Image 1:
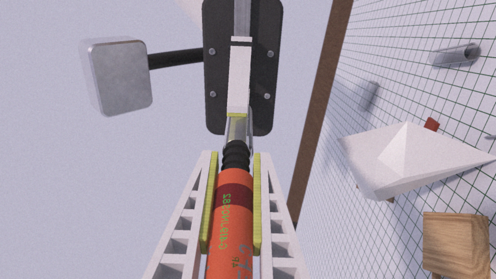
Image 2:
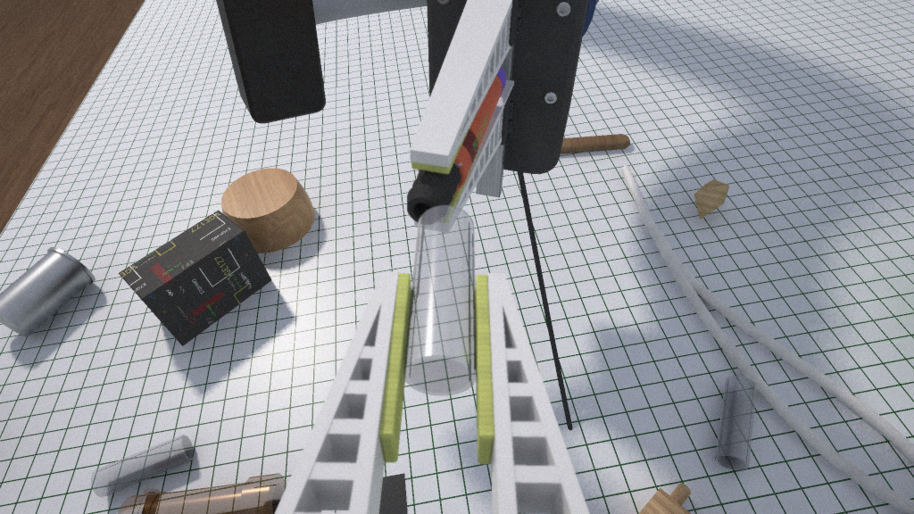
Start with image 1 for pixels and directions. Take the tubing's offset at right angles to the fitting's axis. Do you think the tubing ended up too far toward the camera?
No
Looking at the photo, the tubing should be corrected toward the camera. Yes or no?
Yes
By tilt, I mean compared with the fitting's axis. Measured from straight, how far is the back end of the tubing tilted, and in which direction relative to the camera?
14°, away from the camera
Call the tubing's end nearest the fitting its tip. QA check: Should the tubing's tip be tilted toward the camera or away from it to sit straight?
The tip should be tilted 14° away from the camera.
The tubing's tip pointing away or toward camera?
toward
